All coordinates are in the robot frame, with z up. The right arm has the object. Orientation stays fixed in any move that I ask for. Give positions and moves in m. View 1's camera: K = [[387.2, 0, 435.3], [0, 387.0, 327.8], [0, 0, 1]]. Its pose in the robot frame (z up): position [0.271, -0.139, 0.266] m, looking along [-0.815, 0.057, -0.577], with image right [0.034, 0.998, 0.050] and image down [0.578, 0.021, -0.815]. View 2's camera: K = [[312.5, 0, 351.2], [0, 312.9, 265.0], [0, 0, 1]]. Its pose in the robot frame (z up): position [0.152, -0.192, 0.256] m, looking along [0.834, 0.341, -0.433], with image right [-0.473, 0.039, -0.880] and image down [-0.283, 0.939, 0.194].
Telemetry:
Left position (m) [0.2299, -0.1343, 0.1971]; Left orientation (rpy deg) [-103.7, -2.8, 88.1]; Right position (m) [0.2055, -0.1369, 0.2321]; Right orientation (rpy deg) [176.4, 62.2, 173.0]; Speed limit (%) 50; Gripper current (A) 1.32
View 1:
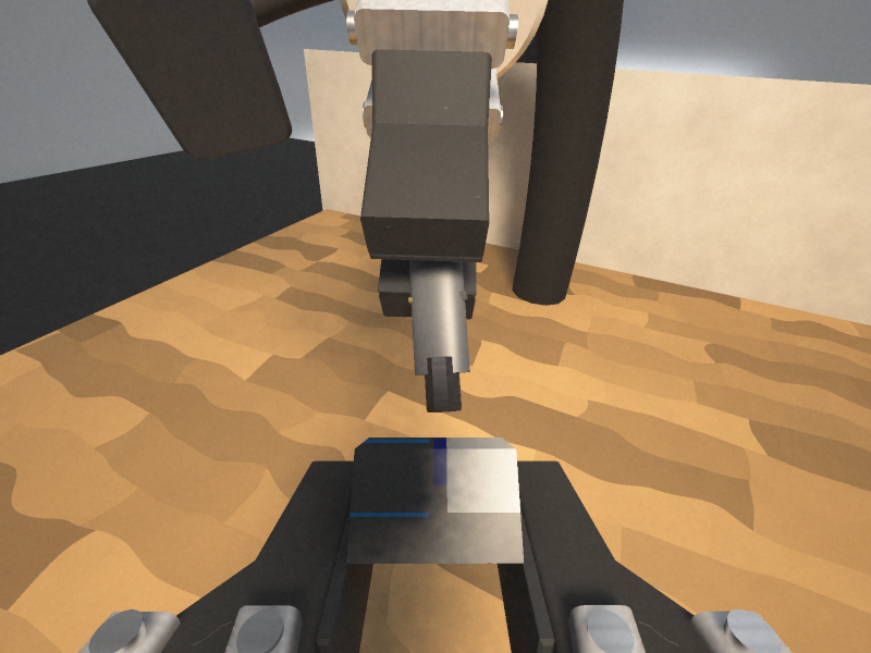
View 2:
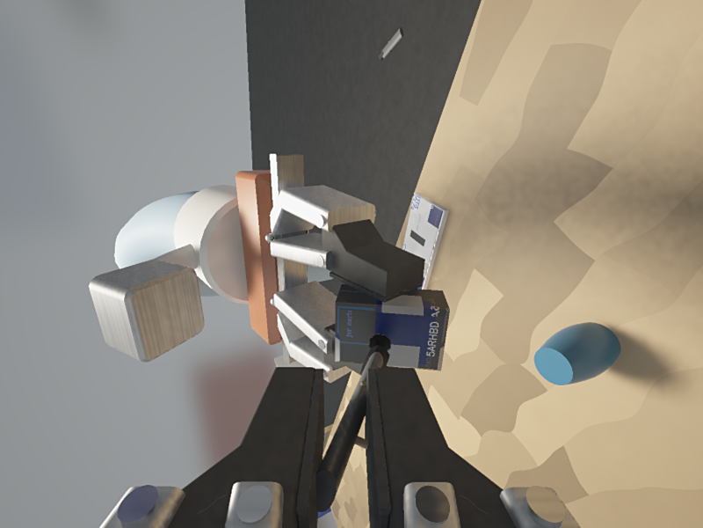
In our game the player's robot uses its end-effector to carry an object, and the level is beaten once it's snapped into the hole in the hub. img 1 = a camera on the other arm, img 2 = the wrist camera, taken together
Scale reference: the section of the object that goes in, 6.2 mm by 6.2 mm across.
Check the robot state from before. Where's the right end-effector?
[0.2055, -0.1369, 0.2321]
